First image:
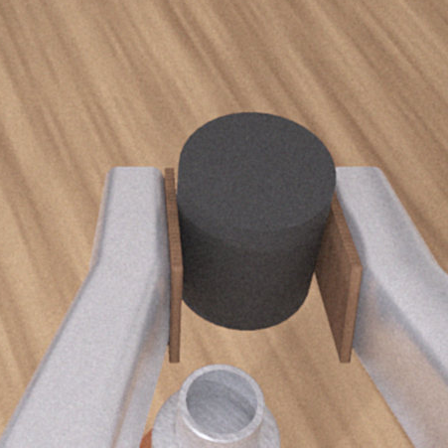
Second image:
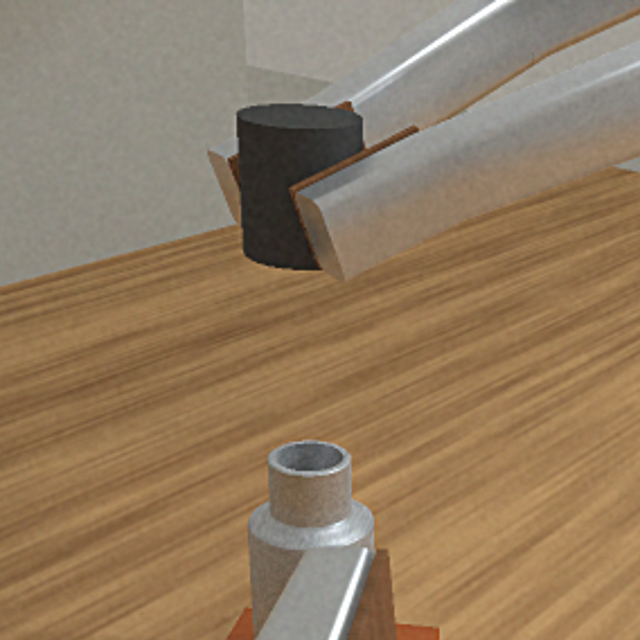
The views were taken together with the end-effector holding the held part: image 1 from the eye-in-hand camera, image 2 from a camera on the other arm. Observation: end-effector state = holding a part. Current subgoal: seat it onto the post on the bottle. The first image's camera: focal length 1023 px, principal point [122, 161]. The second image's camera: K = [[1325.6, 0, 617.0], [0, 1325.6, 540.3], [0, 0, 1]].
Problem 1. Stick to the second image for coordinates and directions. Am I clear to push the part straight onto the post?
Yes. It's lined up and straight, so slide it straight on.
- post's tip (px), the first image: [221, 401]
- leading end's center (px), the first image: [240, 272]
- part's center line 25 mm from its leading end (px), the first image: [256, 171]
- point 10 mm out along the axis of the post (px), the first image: [225, 374]
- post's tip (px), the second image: [309, 456]
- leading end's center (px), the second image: [303, 253]
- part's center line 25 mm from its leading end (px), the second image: [300, 119]
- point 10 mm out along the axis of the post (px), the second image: [307, 412]
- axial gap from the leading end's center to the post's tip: 43.1 mm
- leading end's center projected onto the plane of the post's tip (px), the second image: [310, 456]
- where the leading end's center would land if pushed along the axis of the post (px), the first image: [221, 402]

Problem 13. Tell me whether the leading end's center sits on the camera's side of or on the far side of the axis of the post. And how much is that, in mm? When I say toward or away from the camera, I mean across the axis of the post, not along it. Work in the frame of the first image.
camera's side, 0.2 mm
